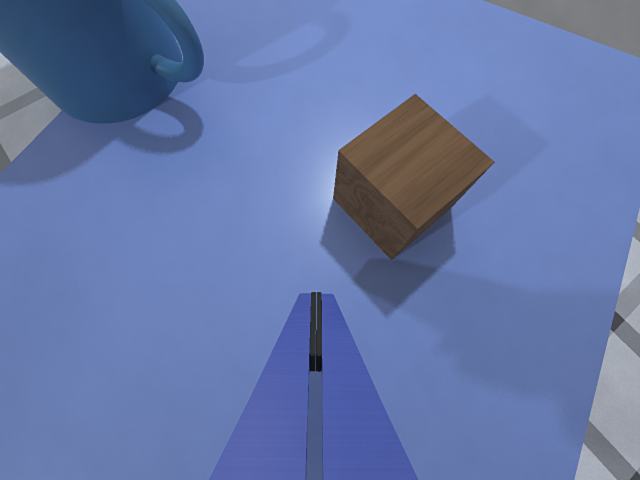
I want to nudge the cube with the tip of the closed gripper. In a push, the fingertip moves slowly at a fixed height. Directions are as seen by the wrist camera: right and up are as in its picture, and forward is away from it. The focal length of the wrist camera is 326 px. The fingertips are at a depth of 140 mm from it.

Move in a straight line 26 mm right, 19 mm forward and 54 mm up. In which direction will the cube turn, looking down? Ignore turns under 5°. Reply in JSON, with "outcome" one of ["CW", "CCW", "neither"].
{"outcome": "CW"}

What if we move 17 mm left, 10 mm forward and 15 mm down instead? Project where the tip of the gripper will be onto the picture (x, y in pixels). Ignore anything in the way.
[280, 328]

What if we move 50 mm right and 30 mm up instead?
[432, 229]

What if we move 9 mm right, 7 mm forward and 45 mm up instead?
[337, 197]

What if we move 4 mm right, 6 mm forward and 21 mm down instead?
[324, 344]
